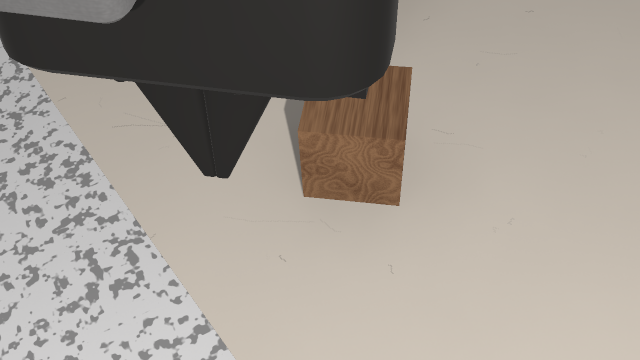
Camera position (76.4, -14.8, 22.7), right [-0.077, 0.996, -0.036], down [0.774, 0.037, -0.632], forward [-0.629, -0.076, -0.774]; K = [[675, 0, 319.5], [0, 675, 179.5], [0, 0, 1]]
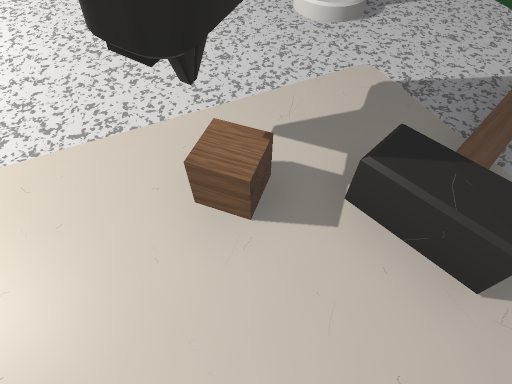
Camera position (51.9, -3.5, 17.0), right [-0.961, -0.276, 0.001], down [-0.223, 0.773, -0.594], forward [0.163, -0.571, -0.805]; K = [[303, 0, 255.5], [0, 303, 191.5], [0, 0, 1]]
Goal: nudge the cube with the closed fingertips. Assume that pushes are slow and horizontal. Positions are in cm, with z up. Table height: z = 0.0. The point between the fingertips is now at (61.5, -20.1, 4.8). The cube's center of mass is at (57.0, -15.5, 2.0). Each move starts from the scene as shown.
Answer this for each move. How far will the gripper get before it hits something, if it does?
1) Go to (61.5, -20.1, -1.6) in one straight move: About 4.8 cm
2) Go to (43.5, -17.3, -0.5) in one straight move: About 12.0 cm
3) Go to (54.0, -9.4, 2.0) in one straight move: About 3.9 cm
